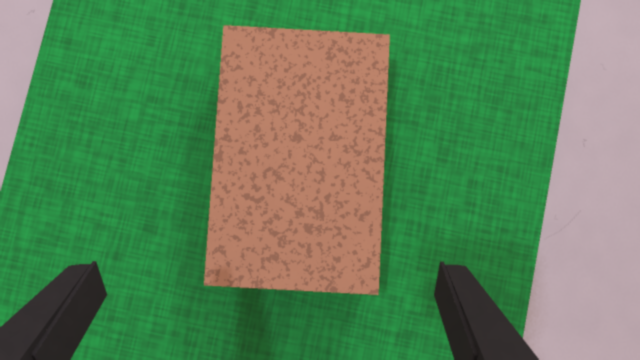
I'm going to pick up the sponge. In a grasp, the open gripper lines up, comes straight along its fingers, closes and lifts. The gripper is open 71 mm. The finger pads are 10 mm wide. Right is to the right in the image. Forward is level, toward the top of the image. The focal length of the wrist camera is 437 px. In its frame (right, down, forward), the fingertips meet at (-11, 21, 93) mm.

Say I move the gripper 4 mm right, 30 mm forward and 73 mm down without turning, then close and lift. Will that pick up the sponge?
Yes

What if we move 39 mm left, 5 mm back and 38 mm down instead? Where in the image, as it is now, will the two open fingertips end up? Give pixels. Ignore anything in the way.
(32, 276) and (270, 276)

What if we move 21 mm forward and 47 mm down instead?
(175, 192) and (395, 192)

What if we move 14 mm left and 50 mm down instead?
(134, 256) and (352, 256)

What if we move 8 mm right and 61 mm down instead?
(211, 253) and (412, 253)
